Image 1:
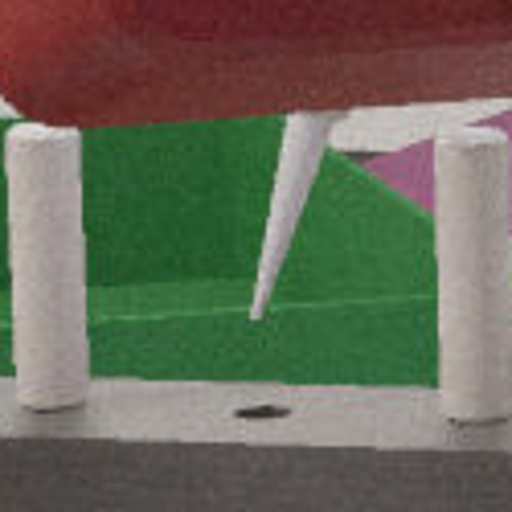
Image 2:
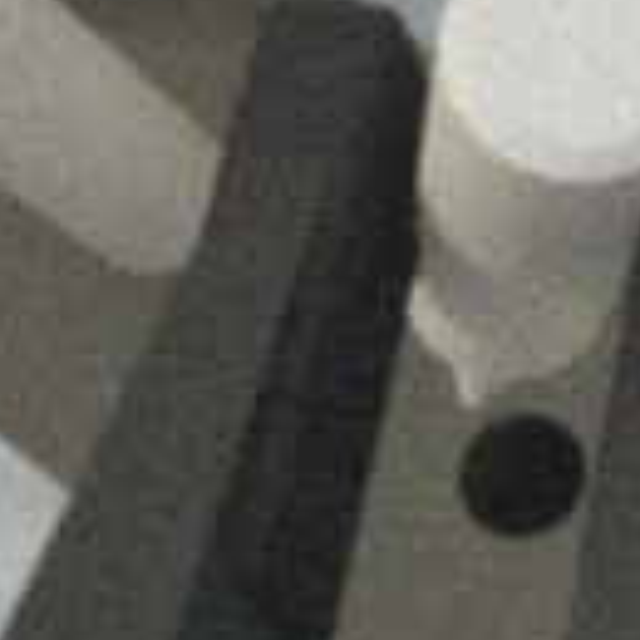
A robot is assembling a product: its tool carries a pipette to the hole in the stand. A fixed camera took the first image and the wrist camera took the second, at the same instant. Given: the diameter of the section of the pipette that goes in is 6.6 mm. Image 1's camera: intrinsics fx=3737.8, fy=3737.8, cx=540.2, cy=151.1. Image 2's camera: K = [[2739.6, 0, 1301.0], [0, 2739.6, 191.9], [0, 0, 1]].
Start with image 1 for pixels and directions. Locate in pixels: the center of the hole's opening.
(263, 412)

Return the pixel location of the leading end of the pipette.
(255, 319)

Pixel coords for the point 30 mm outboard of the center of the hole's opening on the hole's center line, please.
(256, 196)

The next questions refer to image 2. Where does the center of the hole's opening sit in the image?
(522, 474)

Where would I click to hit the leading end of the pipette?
(473, 398)

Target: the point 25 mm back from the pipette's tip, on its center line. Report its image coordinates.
(501, 304)

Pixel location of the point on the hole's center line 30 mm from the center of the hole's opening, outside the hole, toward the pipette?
(383, 364)

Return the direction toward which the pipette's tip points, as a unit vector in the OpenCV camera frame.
[-0.33, 0.26, 0.91]

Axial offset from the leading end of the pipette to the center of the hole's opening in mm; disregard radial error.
13 mm

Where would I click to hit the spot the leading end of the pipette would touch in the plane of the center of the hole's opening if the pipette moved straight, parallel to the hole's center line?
(525, 442)

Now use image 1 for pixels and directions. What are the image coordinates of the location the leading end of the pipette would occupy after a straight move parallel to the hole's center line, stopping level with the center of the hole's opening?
(258, 409)

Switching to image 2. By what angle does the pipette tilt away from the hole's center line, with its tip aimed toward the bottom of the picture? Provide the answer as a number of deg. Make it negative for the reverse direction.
-1

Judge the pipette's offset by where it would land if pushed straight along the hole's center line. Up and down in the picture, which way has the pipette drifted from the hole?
Up

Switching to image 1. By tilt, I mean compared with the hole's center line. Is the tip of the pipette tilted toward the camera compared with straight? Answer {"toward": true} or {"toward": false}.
{"toward": true}
